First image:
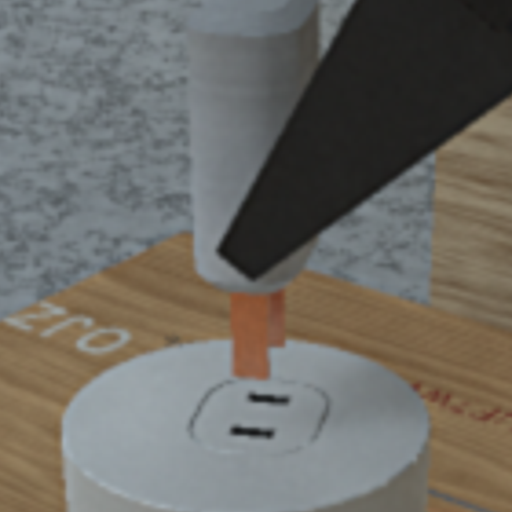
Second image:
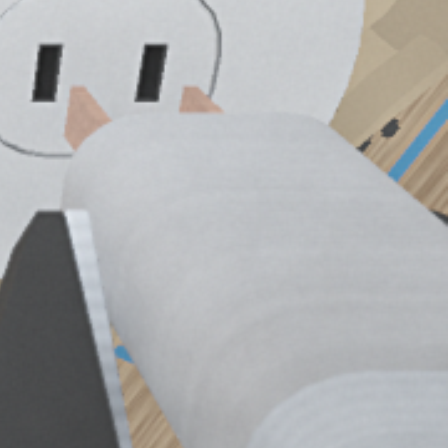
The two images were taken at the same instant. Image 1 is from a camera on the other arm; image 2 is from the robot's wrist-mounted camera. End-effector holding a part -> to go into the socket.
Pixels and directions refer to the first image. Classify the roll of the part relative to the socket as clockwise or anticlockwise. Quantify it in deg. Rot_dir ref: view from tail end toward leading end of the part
0.0°
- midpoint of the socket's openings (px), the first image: [260, 415]
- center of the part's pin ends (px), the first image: [259, 361]
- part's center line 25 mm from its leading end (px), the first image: [257, 226]
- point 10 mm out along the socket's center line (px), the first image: [259, 364]
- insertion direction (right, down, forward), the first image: [0.01, 0.82, 0.57]
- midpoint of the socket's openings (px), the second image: [99, 73]
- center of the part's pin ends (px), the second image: [128, 109]
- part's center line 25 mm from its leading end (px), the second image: [219, 217]
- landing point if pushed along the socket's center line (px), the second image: [98, 73]
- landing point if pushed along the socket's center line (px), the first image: [260, 415]
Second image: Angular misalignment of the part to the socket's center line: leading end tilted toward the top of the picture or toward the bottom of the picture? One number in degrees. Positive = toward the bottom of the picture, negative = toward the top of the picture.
+0.1
